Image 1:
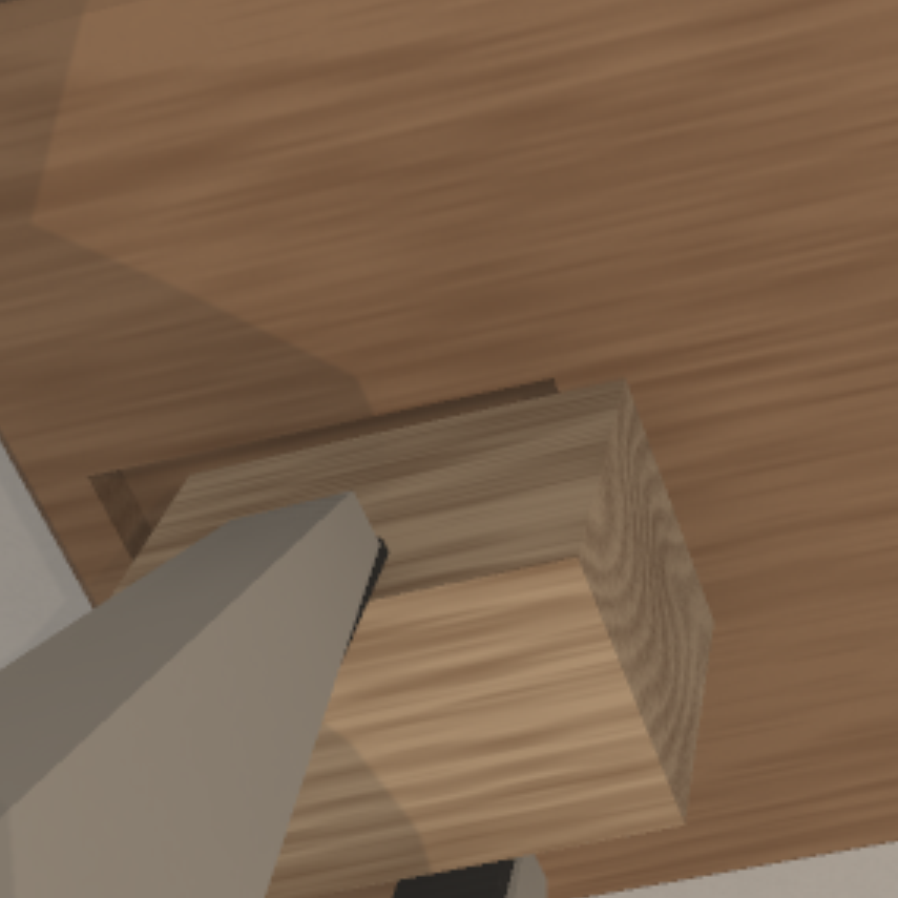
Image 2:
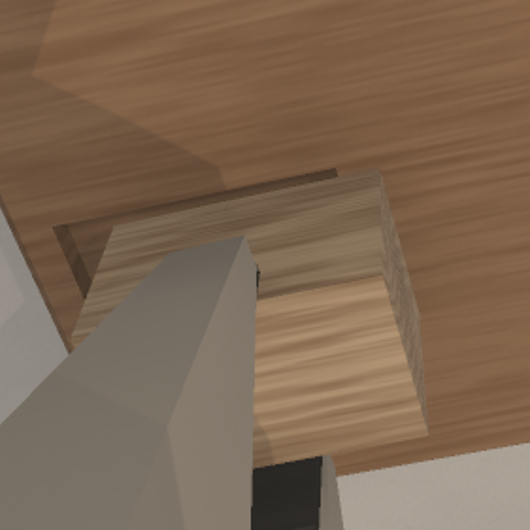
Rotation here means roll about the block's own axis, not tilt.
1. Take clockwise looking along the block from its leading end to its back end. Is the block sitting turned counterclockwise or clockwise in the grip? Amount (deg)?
counterclockwise, 2°
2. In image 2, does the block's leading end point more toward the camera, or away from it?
away
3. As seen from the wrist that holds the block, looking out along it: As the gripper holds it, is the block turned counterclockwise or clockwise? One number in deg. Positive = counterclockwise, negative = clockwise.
-2
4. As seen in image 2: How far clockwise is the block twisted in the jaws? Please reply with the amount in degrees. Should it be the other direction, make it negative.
2
